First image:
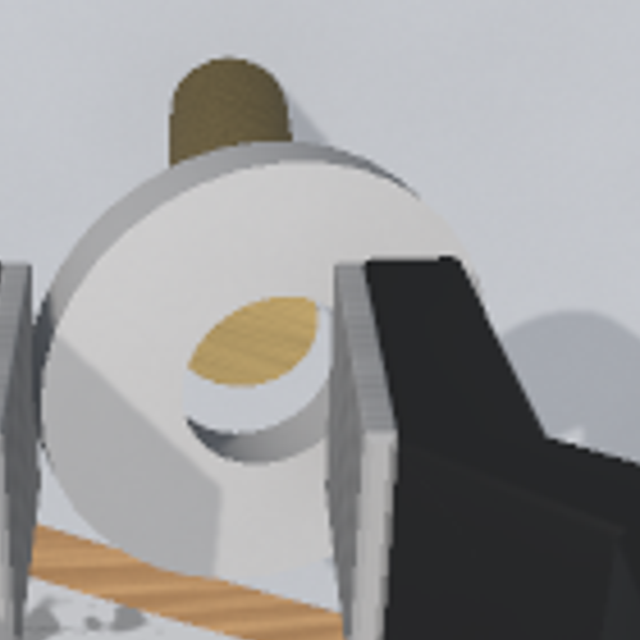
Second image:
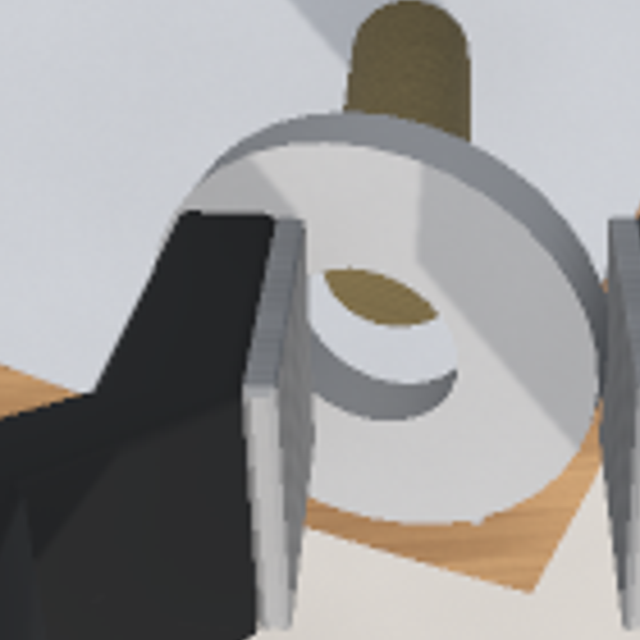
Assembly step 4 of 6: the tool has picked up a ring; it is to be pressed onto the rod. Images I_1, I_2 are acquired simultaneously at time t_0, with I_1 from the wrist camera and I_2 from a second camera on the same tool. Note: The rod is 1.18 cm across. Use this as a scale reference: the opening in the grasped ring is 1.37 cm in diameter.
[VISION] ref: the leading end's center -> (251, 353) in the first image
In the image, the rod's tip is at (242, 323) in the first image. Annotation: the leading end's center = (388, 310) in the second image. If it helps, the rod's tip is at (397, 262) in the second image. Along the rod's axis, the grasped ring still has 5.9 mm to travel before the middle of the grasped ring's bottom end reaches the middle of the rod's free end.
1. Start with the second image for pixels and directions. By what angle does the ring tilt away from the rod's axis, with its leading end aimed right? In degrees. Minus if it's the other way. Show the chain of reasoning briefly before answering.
Leading end at (388, 310)
10 mm back along its center line: (343, 387)
If it were straight, that would be at (383, 383)
The difference has a component of 39.3 px left
At about 14.33 px/mm, that's 39.3 / 14.33 = 2.7 mm
Its tail end leans asin(2.7 / 10) = 16° that way, so its leading end points right
=> +16
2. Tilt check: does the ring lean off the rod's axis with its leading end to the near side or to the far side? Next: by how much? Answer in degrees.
near side, 6°
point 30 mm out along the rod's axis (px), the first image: (256, 557)
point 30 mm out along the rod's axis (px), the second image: (382, 495)
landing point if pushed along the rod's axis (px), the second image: (390, 271)
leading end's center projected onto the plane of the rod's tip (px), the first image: (249, 314)
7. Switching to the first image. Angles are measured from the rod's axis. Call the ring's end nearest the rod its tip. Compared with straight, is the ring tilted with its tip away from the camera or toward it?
It's tilted with its tip away from the camera.
